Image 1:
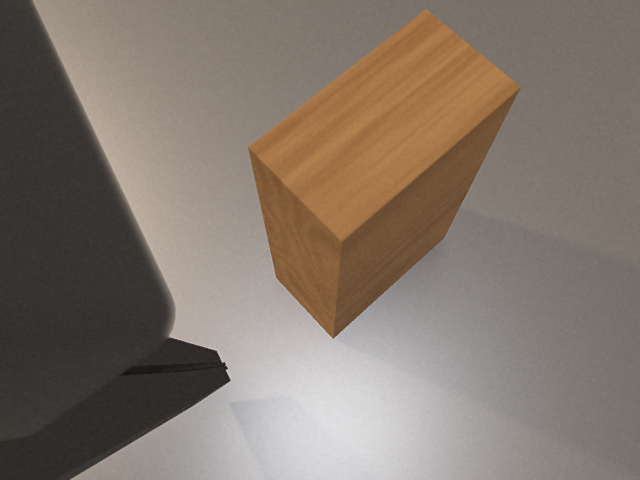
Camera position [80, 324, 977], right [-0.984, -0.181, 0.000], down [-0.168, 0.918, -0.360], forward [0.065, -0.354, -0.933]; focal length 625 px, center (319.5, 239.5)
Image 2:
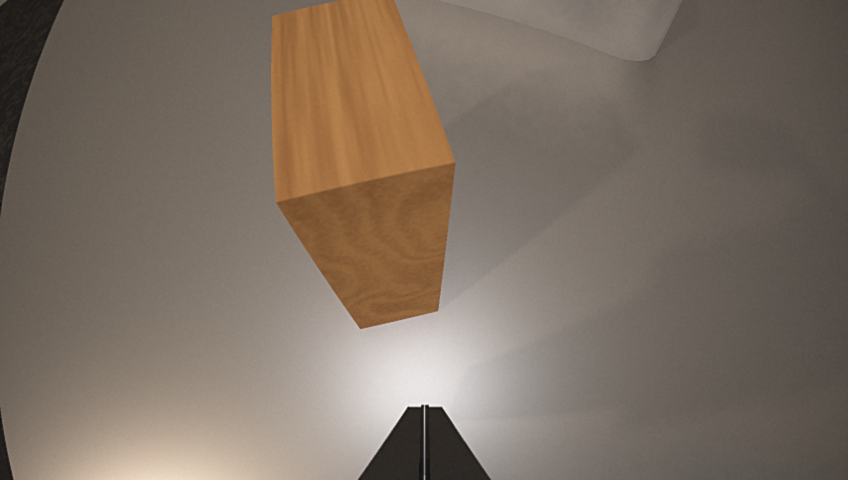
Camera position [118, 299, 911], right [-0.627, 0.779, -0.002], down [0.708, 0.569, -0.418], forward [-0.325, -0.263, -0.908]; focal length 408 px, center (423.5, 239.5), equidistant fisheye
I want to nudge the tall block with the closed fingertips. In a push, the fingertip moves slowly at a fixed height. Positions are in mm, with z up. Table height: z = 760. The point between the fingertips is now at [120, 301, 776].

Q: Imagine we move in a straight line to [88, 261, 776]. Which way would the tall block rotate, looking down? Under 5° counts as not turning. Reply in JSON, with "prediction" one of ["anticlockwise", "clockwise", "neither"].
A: {"prediction": "neither"}

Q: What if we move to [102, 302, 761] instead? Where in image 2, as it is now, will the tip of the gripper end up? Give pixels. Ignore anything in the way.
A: [460, 388]

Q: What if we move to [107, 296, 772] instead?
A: [438, 386]
